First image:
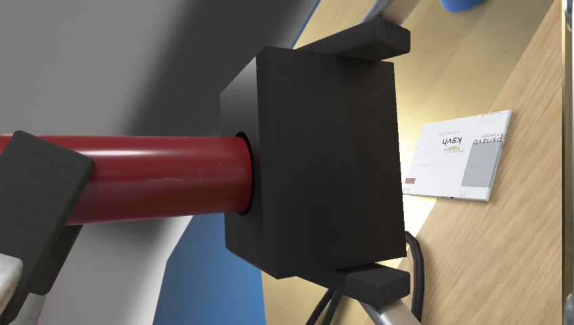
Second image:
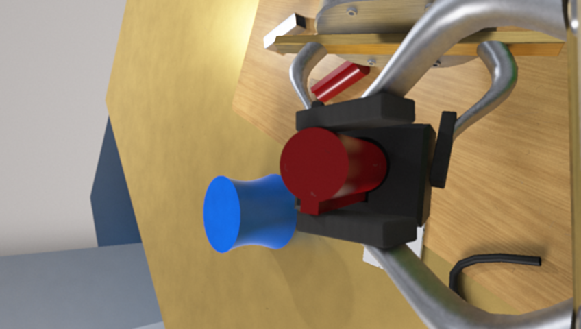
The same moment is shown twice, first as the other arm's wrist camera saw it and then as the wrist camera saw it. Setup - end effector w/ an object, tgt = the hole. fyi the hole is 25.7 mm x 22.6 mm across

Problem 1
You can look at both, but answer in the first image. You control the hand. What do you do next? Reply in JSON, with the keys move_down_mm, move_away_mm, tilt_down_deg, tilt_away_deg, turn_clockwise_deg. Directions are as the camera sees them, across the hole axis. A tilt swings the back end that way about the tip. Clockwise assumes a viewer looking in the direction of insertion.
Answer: {"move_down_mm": -0.1, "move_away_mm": -0.4, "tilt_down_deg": 0, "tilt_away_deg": 0, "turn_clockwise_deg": 0}
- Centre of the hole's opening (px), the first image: (240, 173)
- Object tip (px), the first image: (239, 174)
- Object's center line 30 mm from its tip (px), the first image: (114, 178)
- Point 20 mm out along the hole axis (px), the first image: (161, 176)
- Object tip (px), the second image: (360, 166)
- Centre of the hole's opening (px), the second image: (360, 165)
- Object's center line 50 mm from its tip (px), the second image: (312, 164)
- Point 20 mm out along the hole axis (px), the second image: (345, 164)
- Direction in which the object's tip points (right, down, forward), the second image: [0.44, 0.01, 0.90]
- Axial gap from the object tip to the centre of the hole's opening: 0 mm
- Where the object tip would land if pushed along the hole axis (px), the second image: (361, 166)
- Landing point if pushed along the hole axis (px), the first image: (240, 174)
